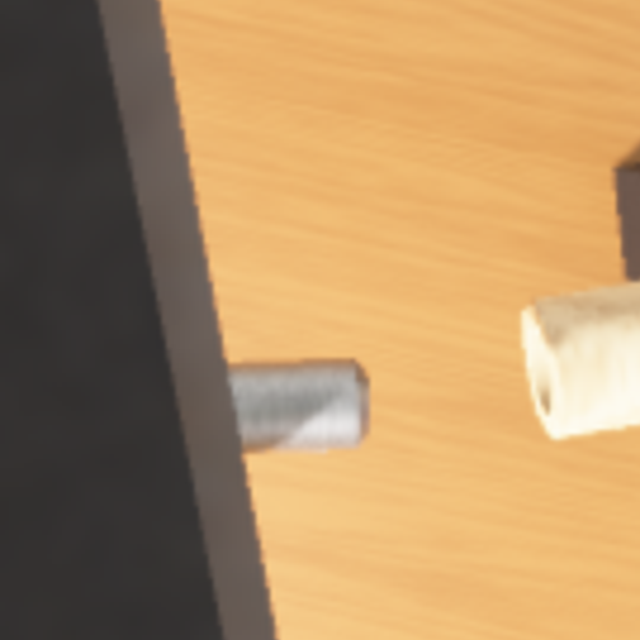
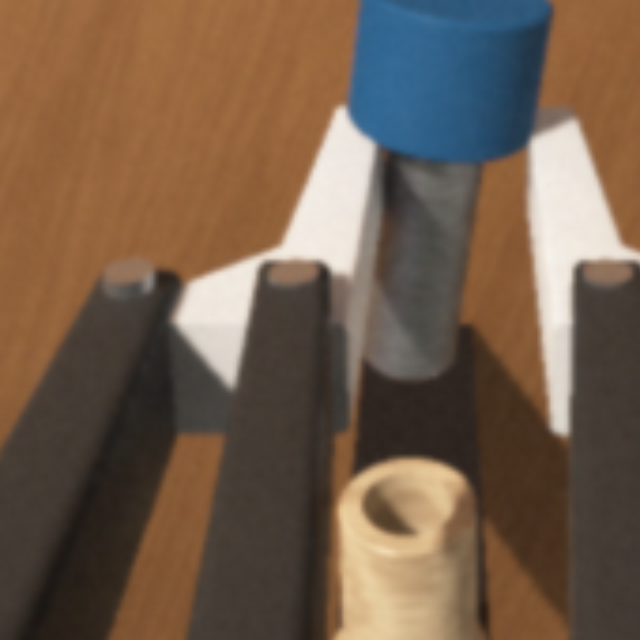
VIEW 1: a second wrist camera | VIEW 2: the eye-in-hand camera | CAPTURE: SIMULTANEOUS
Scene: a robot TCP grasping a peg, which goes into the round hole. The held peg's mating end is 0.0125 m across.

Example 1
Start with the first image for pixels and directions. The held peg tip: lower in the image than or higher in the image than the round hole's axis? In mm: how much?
0.5 mm lower
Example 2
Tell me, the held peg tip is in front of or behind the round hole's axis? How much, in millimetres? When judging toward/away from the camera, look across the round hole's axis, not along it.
2.5 mm in front
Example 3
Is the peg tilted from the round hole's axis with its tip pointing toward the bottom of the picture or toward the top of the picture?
Down
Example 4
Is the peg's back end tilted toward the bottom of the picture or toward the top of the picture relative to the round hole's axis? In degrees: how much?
7.4° up
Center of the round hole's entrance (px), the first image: (540, 369)
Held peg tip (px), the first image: (367, 402)
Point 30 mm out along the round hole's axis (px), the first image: (325, 405)
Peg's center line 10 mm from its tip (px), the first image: (294, 405)
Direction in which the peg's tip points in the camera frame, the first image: [1.00, -0.04, -0.01]
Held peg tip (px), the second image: (406, 361)
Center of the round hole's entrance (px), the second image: (407, 502)
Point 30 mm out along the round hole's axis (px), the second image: (405, 313)
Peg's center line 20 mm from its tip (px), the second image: (425, 227)
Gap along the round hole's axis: 24.3 mm
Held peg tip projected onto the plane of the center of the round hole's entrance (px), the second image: (408, 515)
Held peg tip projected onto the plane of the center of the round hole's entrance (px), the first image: (544, 372)
